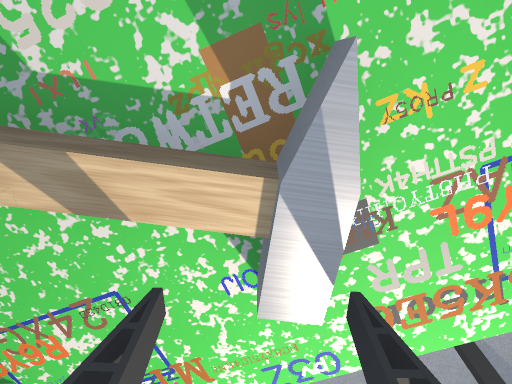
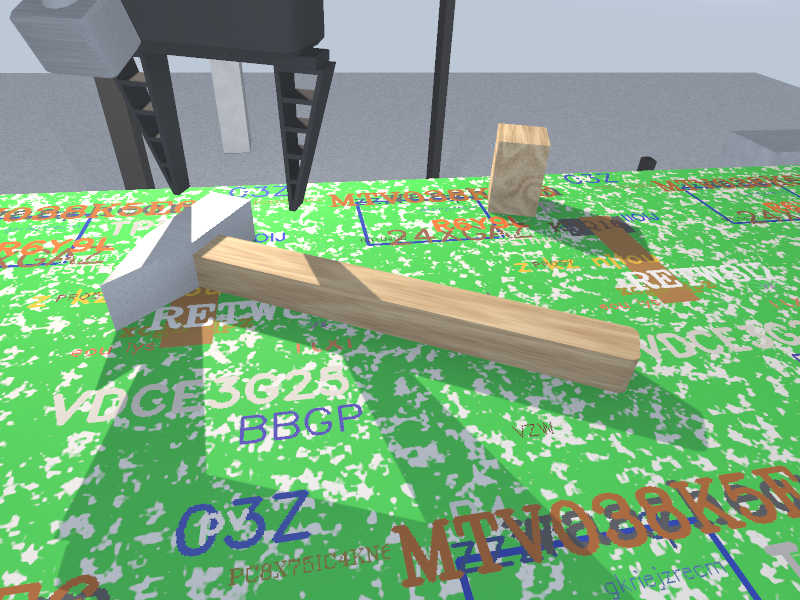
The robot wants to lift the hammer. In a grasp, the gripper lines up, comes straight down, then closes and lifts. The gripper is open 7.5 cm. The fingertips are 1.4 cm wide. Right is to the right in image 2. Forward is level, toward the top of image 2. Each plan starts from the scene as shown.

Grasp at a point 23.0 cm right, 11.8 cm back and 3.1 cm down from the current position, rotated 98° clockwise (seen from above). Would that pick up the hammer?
No

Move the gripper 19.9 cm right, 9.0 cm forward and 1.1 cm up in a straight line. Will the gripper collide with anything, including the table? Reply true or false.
true
